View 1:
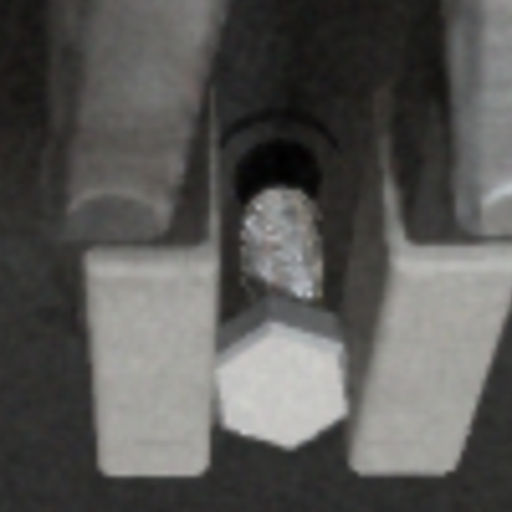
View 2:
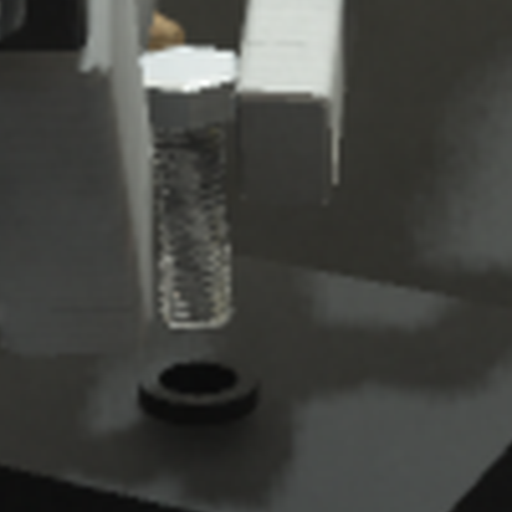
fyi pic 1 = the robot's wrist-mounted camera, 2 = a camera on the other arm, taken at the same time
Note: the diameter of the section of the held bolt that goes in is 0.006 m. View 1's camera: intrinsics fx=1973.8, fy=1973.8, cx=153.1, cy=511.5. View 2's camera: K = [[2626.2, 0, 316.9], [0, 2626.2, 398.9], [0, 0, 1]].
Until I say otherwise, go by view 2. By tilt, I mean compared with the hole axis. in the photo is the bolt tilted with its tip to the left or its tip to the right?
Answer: right
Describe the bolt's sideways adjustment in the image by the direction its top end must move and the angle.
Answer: Right, 3°
